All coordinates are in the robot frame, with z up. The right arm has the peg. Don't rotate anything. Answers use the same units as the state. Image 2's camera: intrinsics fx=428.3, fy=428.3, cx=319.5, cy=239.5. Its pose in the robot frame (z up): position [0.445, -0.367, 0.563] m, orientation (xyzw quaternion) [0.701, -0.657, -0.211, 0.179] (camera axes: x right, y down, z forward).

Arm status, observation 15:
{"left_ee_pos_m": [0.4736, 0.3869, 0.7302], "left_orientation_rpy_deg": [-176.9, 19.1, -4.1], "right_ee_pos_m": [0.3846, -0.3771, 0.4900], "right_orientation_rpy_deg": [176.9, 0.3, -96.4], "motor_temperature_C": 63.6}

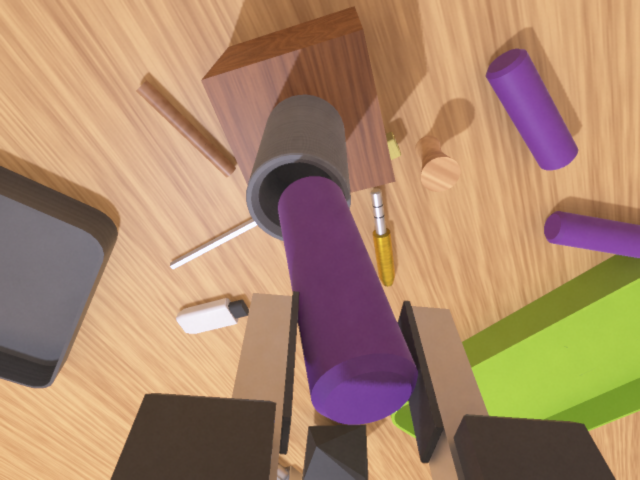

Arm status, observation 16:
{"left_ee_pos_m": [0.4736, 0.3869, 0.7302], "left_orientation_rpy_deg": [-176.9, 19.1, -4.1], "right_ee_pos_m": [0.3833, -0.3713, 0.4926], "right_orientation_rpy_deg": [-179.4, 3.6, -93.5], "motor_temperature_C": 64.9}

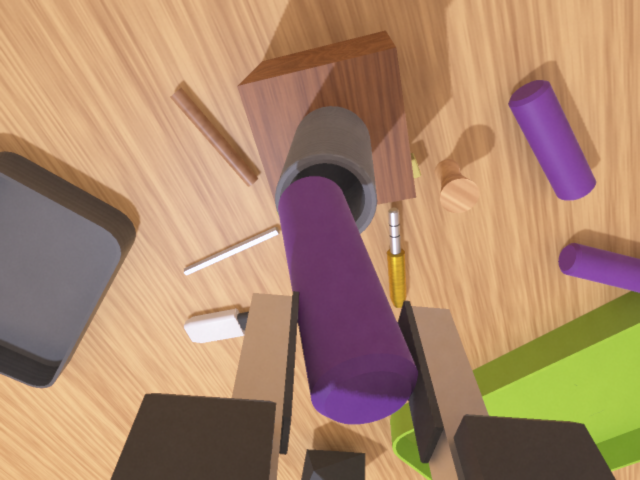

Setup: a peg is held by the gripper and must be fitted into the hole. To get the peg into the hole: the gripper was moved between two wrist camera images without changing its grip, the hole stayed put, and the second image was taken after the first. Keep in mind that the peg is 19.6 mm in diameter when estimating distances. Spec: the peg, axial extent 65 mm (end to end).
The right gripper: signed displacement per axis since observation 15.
[-0.0013, 0.0058, 0.0026]
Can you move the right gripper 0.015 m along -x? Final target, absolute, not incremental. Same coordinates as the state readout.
[0.3683, -0.3713, 0.4926]
